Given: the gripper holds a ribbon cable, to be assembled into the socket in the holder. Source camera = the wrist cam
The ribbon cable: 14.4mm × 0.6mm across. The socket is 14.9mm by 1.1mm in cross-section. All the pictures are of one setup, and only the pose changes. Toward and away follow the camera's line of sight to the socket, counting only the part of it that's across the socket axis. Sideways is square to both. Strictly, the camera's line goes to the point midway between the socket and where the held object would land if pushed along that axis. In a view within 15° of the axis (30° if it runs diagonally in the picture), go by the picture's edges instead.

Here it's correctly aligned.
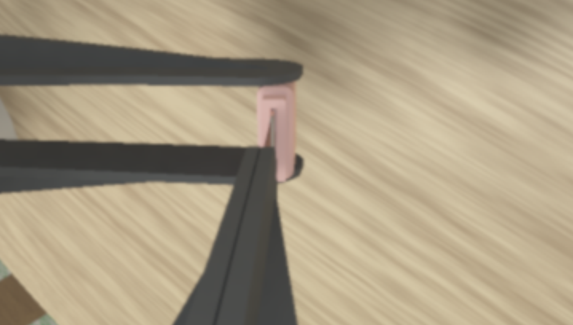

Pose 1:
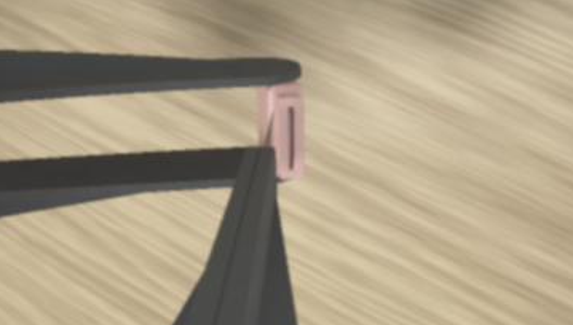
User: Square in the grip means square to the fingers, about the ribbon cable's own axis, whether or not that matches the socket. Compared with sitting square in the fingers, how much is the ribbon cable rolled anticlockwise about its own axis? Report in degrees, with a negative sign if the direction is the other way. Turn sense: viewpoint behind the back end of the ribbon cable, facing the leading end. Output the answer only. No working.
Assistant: 0
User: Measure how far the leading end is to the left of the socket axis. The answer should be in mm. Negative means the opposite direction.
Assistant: 4
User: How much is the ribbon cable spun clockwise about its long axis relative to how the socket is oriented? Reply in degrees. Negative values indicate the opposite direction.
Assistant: 1
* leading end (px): (273, 141)
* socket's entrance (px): (291, 139)

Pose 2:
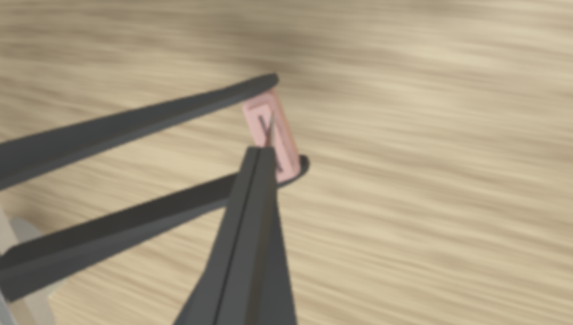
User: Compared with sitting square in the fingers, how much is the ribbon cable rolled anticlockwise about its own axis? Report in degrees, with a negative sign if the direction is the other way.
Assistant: 0
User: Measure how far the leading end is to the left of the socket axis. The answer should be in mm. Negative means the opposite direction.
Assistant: -1
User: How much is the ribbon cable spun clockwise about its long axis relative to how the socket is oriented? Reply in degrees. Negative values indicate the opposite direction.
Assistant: 20
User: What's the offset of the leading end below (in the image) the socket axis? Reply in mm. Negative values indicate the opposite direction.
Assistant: -3
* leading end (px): (273, 141)
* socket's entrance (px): (271, 144)
